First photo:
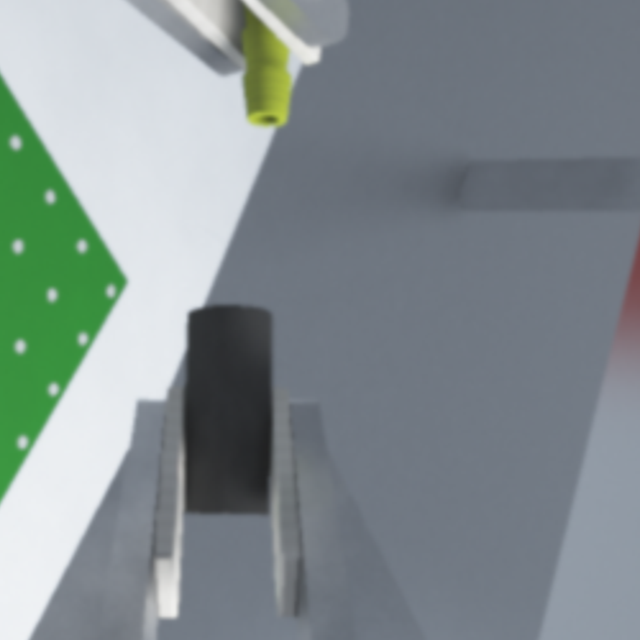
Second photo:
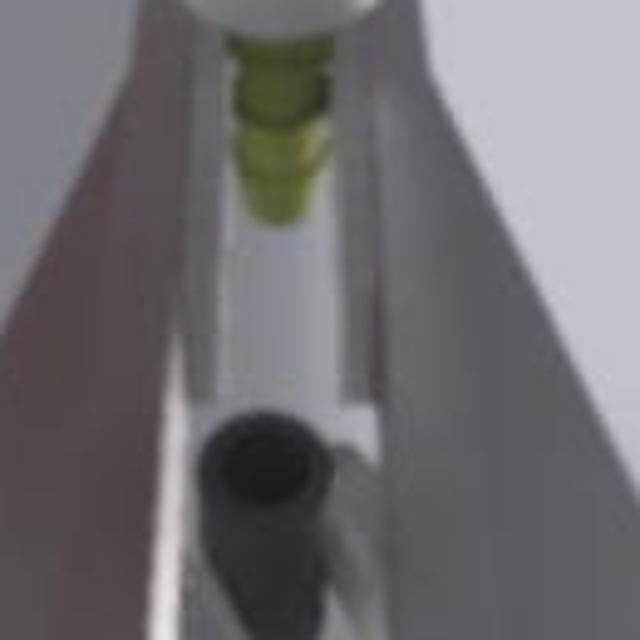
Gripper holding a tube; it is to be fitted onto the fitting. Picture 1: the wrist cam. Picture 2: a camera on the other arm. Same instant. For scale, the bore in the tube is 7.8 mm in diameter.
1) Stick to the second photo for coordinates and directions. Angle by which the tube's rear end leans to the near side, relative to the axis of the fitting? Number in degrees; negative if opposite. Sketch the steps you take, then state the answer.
Leading end at (265, 468)
20 mm back along its center line: (264, 577)
If it were straight, that would be at (266, 576)
The difference has a component of 0.9 px to the near side
At about 9.87 px/mm, that's 0.9 / 9.87 = 0.1 mm
Its rear end leans asin(0.1 / 20) = 0° that way
Final answer: 0

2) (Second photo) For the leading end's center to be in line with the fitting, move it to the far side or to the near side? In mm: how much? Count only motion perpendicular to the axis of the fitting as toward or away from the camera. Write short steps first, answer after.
The second photo: leading end at (265, 468), fitting at (279, 198)
The first photo: leading end at (229, 313), fitting at (266, 119)
Let g be the gap along the axis, d the offset away from the second photo's camera, and s the offset to the right in the second photo
s ≈ -1.3 mm
In the second photo it looks 23.0 mm out along the axis: 0.61 g - 0.8 d - 0.01 s = 23.0
In the first photo it looks 25.5 mm out along the axis: 0.93 g + 0.3 d - 0.21 s = 25.5
Solving: g = 29.2 mm, d = -6.5 mm
Final answer: far side, 6.5 mm
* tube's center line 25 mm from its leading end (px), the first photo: (226, 494)
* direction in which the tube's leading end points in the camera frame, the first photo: [0.02, -1.00, 0.07]
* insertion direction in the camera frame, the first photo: [0.01, -1.00, 0.07]
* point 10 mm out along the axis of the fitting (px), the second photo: (279, 273)
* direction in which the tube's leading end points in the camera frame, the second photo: [0.01, -0.65, -0.76]
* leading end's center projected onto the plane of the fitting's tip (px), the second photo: (262, 269)
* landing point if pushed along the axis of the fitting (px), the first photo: (231, 107)

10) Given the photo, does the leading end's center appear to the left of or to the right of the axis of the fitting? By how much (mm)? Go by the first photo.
left, 5.0 mm

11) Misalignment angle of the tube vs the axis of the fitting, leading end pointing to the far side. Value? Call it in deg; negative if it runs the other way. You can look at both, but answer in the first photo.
0

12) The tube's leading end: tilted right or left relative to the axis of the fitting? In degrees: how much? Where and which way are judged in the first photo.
right, 1°
